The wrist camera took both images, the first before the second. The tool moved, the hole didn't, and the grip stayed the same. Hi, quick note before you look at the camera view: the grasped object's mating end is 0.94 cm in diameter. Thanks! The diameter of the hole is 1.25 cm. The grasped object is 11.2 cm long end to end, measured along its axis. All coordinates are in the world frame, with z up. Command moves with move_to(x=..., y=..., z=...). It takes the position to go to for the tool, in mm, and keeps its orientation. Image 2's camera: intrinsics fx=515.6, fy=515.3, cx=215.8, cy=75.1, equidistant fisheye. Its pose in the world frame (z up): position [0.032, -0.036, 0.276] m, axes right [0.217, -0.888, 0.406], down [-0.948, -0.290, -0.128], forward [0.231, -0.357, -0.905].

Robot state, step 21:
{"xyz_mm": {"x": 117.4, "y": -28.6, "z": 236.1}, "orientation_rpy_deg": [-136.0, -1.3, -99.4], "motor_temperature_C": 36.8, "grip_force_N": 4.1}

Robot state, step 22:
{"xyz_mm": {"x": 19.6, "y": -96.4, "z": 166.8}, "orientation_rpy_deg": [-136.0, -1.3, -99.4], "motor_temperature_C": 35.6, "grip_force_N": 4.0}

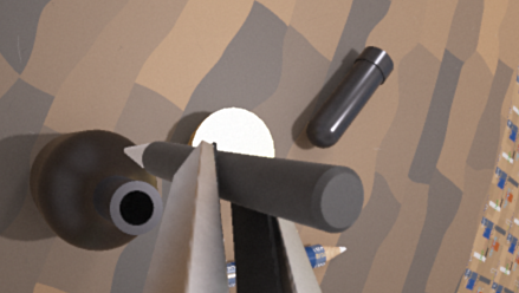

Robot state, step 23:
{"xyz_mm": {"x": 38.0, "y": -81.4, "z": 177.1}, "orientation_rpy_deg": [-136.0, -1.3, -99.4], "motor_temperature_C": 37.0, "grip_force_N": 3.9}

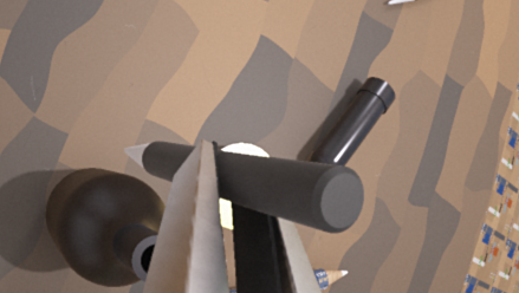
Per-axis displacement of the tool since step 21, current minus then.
{"x": -79.4, "y": -52.8, "z": -59.0}
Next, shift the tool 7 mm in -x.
move_to(x=31.0, y=-81.4, z=177.1)
